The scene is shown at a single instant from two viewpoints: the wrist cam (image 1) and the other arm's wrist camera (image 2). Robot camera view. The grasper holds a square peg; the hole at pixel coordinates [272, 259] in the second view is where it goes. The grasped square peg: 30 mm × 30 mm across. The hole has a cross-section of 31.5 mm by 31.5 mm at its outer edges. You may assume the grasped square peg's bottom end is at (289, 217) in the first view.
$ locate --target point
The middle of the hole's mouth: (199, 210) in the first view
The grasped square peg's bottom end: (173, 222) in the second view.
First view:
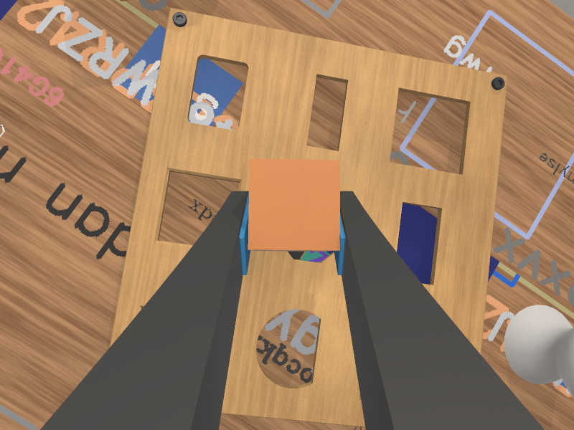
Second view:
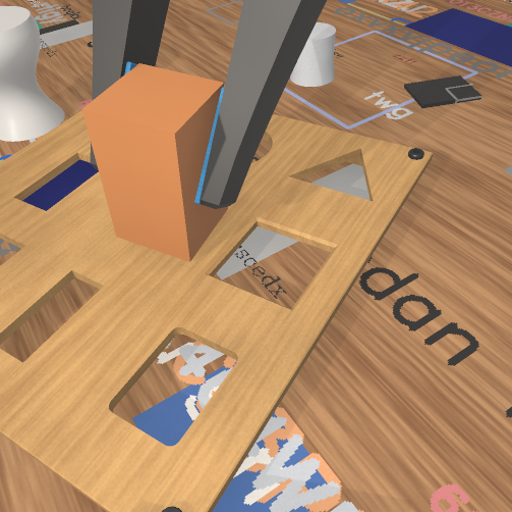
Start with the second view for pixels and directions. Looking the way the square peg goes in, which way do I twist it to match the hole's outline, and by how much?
Clockwise, 8°

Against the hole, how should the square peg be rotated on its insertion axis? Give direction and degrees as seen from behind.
Clockwise 8°

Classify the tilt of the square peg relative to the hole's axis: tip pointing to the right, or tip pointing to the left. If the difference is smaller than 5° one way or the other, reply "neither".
neither
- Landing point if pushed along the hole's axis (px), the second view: (174, 227)

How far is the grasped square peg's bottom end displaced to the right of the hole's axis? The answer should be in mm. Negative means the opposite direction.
-32.9

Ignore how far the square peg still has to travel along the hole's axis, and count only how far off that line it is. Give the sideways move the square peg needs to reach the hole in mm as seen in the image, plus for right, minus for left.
+32.9 mm

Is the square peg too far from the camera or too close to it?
Too far from the camera, by 23.5 mm.

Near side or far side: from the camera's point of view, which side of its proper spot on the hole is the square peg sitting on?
Far side
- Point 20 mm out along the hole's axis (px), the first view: (193, 205)

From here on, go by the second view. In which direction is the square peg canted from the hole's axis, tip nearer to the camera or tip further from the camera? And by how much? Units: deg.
Further, 3°

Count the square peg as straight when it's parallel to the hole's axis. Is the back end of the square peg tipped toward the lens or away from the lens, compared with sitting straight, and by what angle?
Toward the lens, 3°
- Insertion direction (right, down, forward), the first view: [-0.12, 0.07, 0.99]
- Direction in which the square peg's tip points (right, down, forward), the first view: [-0.04, 0.09, 1.00]
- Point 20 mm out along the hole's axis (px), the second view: (270, 213)
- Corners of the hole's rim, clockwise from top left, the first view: (169, 170), (239, 181), (228, 250), (157, 240)
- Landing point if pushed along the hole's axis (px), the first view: (288, 218)
